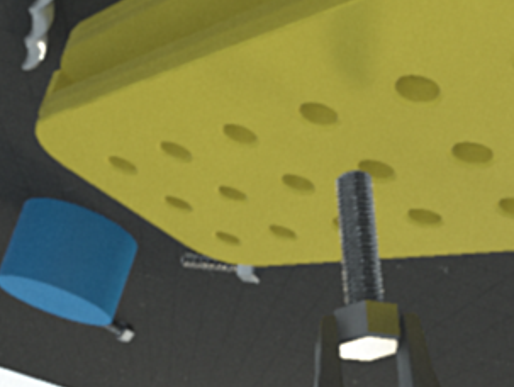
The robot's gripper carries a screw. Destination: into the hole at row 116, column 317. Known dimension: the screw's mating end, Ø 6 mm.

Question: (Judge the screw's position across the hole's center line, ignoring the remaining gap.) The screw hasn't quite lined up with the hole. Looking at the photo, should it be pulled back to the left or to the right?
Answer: It should be pulled back to the left.
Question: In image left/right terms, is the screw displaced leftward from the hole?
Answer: No
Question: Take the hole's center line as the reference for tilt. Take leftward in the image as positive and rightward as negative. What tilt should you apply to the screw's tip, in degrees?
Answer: -19°
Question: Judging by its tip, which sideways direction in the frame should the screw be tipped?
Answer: Right
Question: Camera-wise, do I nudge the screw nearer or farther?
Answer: nearer
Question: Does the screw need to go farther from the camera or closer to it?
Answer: Closer to the camera, by 1.6 mm.
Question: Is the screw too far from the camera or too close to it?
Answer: Too far from the camera, by 1.6 mm.
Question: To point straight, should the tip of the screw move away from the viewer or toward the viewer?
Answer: toward
